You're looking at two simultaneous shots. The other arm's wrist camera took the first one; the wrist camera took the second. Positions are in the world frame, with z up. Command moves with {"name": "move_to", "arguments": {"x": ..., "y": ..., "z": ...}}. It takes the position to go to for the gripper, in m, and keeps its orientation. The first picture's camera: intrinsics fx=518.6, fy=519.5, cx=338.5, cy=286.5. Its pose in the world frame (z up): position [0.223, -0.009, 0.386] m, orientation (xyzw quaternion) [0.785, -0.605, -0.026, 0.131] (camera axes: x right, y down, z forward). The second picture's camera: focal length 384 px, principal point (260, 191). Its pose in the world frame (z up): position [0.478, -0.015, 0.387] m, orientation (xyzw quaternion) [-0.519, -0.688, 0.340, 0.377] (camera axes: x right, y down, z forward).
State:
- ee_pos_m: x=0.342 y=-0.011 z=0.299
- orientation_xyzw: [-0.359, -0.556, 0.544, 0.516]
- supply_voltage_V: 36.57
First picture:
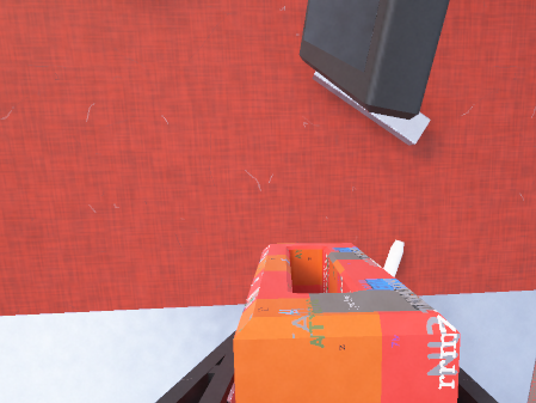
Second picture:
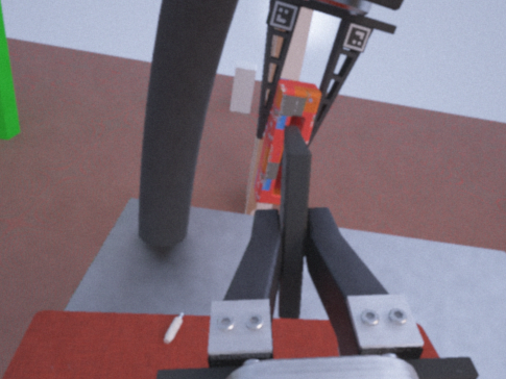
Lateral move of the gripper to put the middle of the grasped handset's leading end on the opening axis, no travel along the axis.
{"name": "move_to", "arguments": {"x": 0.340, "y": -0.005, "z": 0.293}}
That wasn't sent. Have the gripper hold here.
{"name": "move_to", "arguments": {"x": 0.342, "y": -0.011, "z": 0.299}}
